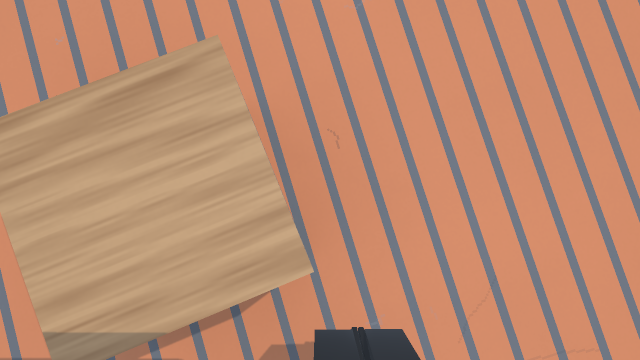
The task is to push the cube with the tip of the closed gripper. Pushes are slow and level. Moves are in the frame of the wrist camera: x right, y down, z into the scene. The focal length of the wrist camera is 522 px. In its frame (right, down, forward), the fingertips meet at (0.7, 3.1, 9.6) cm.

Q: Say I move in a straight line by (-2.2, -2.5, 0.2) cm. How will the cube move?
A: It slides, and turns counterclockwise by about 15° (seen from above).

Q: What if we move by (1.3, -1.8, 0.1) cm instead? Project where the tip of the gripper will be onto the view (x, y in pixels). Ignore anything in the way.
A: (425, 250)
